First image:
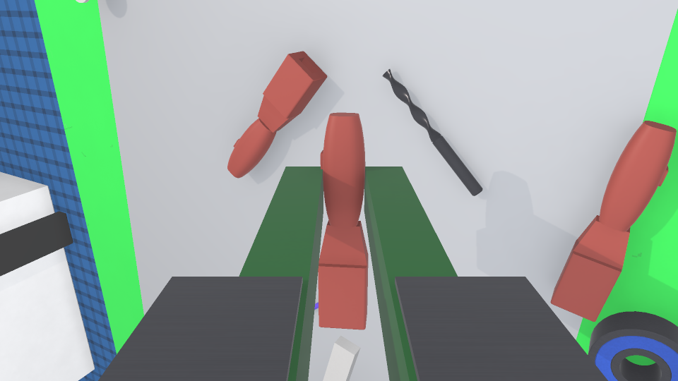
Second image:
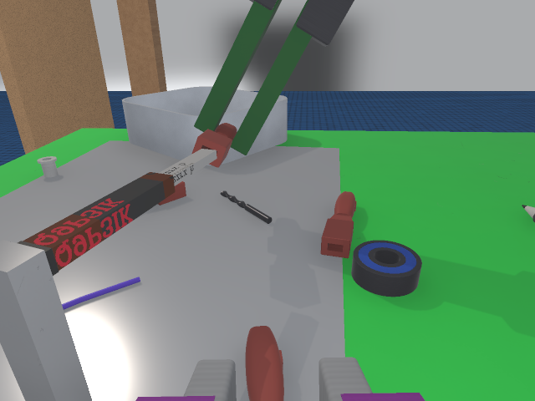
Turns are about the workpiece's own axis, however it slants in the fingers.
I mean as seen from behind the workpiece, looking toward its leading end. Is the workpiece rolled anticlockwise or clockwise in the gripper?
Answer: clockwise

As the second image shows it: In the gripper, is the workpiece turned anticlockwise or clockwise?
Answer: anticlockwise

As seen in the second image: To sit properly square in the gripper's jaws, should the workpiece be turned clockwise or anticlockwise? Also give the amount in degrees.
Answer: clockwise, 6°

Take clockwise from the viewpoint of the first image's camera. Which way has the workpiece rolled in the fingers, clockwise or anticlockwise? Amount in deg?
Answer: clockwise, 6°

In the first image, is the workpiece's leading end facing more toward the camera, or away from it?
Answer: away
